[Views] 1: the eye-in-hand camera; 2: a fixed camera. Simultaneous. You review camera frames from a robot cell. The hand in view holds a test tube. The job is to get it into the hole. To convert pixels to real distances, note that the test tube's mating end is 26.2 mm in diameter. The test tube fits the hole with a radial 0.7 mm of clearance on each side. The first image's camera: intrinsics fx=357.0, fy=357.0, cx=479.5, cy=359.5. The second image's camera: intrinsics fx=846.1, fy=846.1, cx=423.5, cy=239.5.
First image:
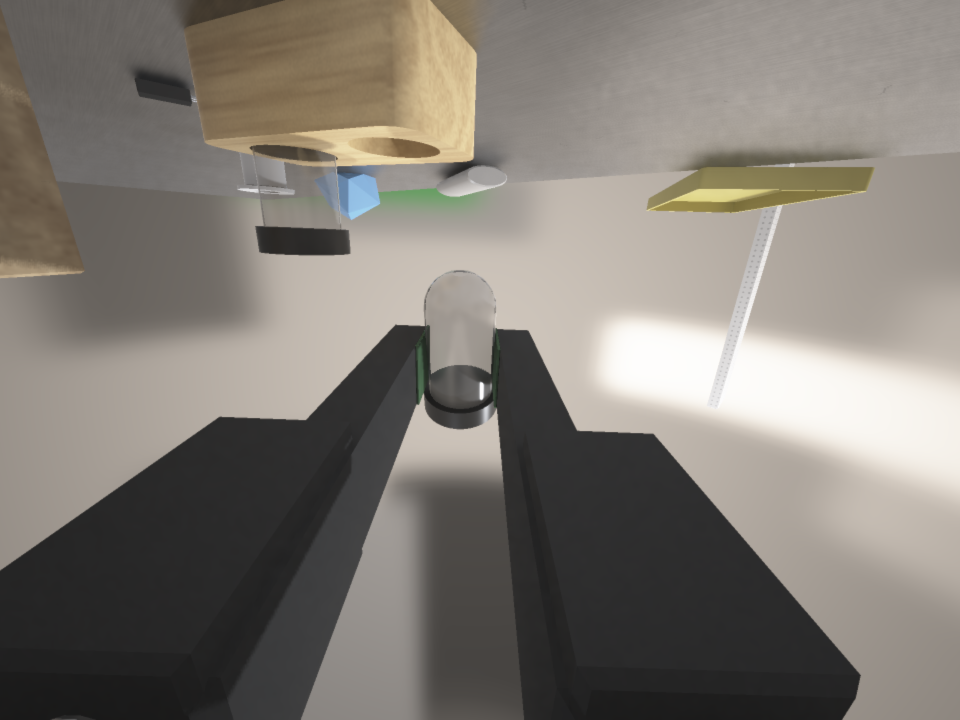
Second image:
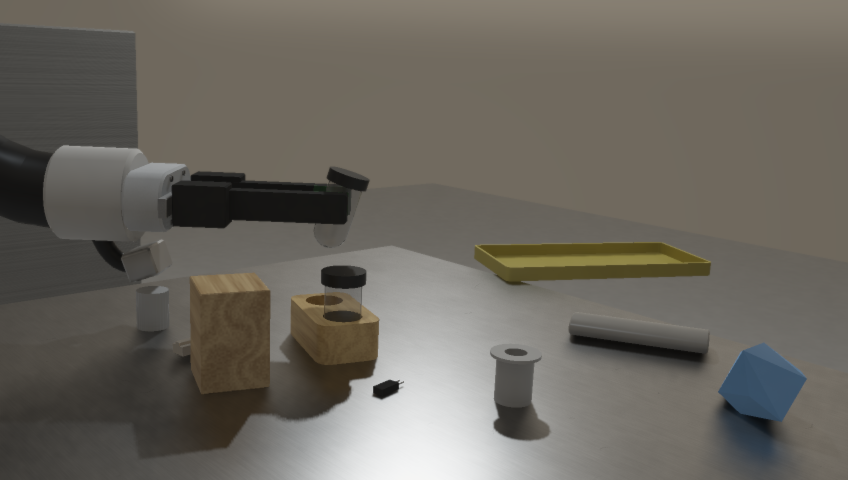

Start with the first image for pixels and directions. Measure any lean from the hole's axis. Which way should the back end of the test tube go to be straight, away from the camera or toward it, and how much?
Toward the camera, 16 degrees.

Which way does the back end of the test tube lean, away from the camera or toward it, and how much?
Away from the camera, 16 degrees.

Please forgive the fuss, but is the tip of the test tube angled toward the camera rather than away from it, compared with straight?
Yes

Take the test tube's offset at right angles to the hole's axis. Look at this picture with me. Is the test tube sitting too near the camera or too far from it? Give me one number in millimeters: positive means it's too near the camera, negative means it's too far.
+4.5 mm

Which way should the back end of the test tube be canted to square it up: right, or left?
It should be canted left.

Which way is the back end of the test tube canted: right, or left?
It's canted right.

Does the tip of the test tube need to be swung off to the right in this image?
Yes.

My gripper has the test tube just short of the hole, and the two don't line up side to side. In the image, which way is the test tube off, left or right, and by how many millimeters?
Right, 20.4 mm

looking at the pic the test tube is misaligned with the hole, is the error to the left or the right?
to the right
